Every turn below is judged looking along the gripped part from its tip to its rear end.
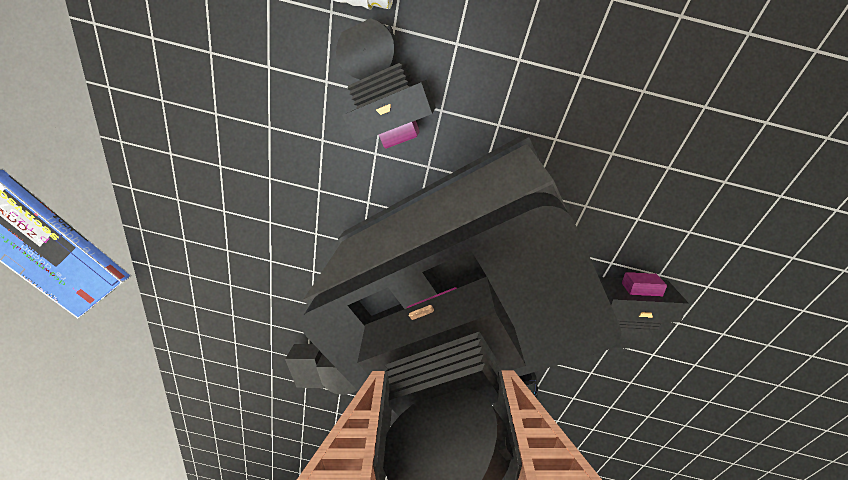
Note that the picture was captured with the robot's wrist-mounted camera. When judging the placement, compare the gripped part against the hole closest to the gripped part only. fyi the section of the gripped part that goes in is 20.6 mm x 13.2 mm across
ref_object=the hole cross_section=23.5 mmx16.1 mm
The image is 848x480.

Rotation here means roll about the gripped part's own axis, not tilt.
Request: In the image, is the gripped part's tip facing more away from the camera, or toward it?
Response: Away
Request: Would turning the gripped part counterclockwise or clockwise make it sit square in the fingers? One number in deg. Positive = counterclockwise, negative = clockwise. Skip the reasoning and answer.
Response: +27
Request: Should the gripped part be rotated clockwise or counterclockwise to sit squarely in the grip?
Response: Counterclockwise
